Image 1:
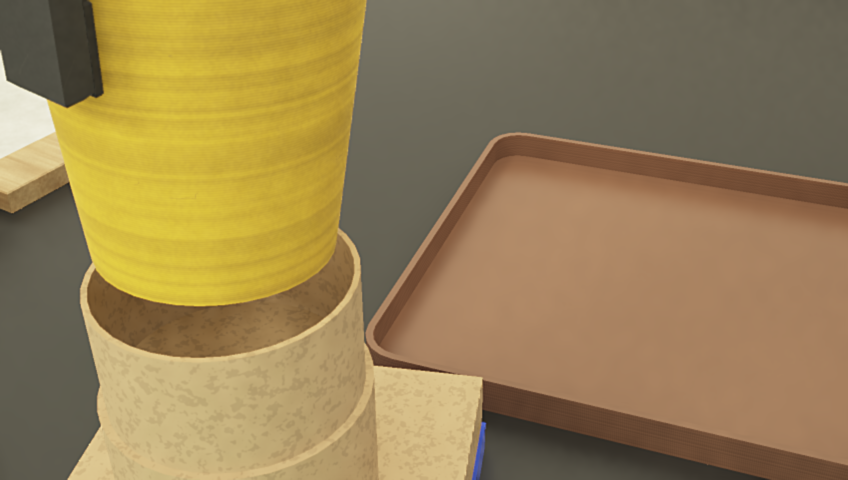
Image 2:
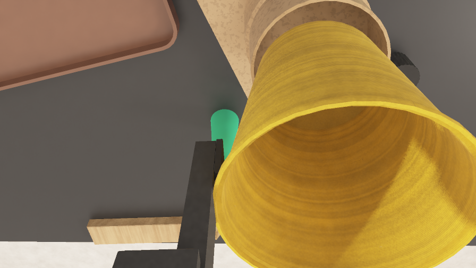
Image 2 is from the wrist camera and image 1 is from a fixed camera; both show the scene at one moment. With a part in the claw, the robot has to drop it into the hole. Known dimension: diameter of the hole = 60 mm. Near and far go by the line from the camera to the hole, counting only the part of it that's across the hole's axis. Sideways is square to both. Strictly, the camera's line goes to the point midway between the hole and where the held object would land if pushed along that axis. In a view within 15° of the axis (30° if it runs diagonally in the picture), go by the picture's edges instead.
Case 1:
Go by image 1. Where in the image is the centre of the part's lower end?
(216, 240)

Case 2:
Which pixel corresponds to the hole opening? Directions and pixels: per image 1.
(223, 273)

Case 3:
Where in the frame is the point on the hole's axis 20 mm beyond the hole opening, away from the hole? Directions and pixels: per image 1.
(212, 197)

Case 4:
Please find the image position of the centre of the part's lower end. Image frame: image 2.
(317, 80)

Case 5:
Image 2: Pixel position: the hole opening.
(319, 68)

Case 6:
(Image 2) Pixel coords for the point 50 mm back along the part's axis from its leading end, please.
(332, 153)

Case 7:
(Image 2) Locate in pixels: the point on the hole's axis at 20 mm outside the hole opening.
(328, 90)

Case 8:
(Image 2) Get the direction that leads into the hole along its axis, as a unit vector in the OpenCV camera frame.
[0.00, -0.60, 0.80]

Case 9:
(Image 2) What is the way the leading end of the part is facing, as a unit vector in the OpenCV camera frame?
[0.08, -0.60, 0.80]

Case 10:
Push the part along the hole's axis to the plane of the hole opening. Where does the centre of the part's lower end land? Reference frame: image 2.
(315, 73)

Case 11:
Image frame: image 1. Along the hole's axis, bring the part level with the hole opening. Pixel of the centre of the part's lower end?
(220, 265)

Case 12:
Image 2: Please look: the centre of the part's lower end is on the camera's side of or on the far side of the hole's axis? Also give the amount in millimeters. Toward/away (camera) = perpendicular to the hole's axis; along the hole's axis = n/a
far side, 2 mm

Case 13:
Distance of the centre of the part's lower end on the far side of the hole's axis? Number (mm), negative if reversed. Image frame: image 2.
2

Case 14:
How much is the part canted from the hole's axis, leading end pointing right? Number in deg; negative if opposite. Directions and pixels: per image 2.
4.2

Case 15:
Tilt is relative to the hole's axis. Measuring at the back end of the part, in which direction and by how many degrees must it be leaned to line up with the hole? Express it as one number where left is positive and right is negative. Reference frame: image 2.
-4.2°

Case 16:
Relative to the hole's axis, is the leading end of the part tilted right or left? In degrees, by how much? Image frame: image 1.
left, 3.5°
